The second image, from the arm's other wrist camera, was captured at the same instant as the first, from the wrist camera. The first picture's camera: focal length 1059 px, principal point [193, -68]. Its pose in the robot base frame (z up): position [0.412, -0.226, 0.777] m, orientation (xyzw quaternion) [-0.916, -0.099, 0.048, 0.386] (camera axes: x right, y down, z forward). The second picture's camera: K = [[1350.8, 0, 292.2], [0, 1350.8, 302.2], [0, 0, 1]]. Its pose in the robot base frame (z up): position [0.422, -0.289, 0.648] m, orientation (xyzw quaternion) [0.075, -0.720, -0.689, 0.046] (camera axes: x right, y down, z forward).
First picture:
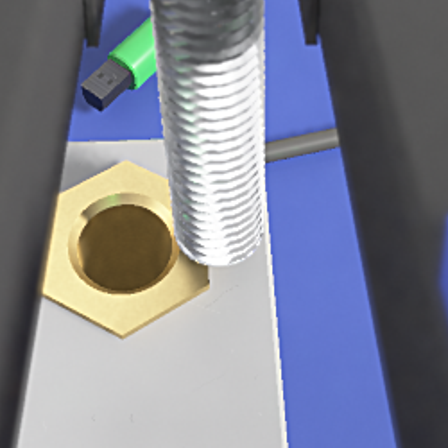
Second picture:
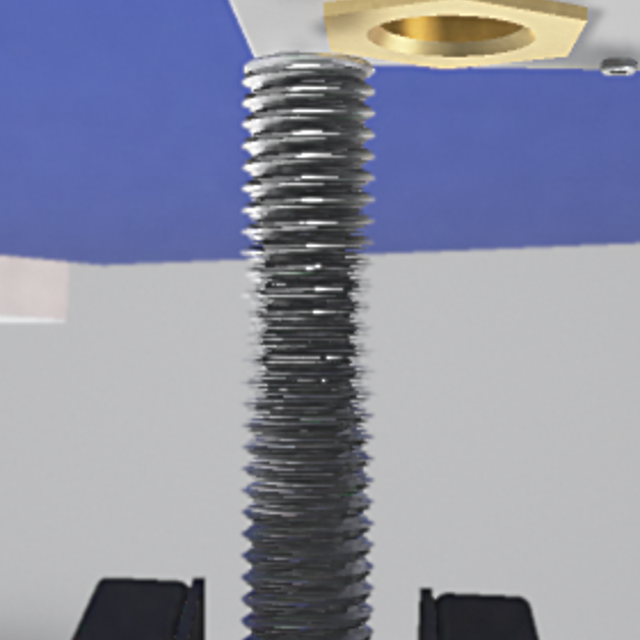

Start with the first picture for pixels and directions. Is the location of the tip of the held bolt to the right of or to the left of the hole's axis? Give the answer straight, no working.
Right
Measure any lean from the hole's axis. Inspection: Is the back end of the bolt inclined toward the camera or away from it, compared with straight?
The back end is inclined 2° away from the camera.
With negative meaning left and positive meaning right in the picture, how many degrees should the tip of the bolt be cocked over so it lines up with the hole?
-2°
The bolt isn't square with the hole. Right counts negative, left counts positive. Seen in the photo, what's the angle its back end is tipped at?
2°
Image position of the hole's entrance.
[124, 241]
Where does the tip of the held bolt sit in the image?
[219, 228]
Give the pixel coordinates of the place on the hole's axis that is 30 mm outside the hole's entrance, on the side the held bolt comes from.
[113, 143]
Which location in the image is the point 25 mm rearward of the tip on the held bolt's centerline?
[214, 140]
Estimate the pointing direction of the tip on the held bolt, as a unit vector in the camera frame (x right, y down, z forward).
[0.05, 0.74, 0.67]
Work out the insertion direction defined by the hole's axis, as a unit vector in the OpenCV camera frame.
[0.01, 0.72, 0.70]
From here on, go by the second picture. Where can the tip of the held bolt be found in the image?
[308, 64]
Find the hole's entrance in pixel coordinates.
[450, 37]
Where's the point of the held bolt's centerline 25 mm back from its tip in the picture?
[308, 274]
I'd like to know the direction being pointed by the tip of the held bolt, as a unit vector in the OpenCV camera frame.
[0.00, -1.00, 0.02]
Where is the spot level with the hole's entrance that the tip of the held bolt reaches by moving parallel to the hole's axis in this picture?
[310, 34]
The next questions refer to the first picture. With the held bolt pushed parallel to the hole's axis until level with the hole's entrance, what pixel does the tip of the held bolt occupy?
[218, 238]
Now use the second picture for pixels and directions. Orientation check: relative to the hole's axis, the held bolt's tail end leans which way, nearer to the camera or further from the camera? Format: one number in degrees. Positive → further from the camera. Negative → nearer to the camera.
+2
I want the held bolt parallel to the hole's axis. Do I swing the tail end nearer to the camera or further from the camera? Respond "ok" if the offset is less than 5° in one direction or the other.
ok
